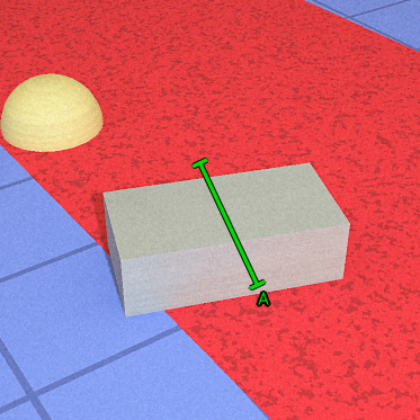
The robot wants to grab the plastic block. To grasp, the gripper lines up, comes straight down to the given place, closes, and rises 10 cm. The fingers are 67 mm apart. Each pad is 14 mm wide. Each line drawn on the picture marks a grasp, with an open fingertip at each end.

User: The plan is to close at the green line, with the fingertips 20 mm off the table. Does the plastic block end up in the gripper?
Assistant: Yes
